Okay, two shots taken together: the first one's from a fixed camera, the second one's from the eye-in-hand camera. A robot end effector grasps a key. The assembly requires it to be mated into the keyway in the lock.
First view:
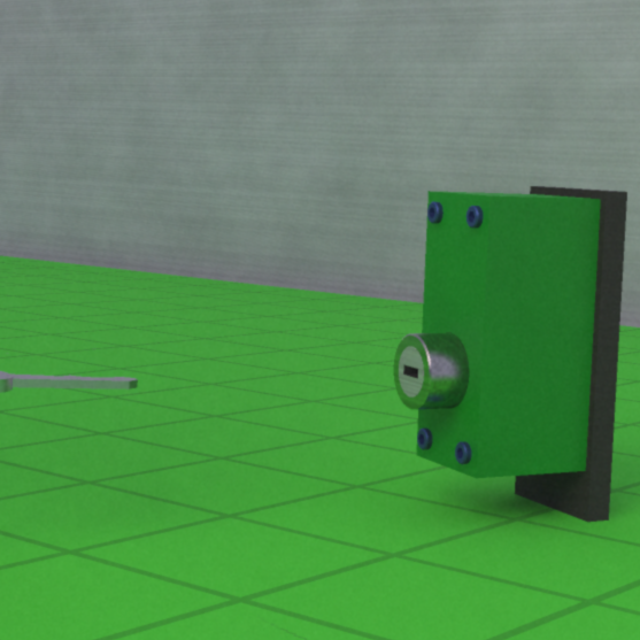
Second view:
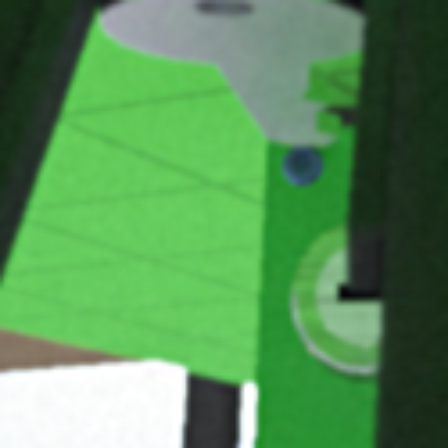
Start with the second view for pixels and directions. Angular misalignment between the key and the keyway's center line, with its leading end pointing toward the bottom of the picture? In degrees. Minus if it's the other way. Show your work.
Leading end at (310,135)
30 mm back along its center line: (259,45)
If it were straight, that would be at (274,24)
The difference has a component of 20.9 px toward the bottom of the picture
At about 12.95 px/mm, that's 20.9 / 12.95 = 1.6 mm
Its back end leans asin(1.6 / 30) = 3° that way, so its leading end points toward the top of the picture
Final answer: -3
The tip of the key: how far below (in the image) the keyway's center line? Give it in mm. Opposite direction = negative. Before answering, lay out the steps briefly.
Leading end at (310,135), keyway at (365,293)
Gap along the axis ≈ 74.1 mm
Pushed straight in, it lands at (359,289)
Its miss has a component of 3.8 px toward the top of the picture
Scale that way ≈ 7.87 px/mm
Offset = 3.8 / 7.87 = 0.5 mm
Final answer: -0.5
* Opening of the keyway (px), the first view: (411,371)
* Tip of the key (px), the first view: (135,382)
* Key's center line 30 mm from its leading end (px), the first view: (9,380)
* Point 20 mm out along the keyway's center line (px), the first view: (341,373)
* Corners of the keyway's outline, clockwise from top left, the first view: (404,364), (418,368), (418,378), (403,374)
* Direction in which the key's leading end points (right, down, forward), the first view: [0.86, 0.04, 0.50]
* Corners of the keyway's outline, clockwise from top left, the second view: (336,283), (395,282), (394,303), (336,303)
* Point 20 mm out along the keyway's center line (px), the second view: (356,262)
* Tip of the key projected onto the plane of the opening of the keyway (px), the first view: (412,374)
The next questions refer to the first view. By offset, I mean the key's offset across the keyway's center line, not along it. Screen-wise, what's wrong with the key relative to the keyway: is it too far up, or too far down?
It's too far down on the screen.
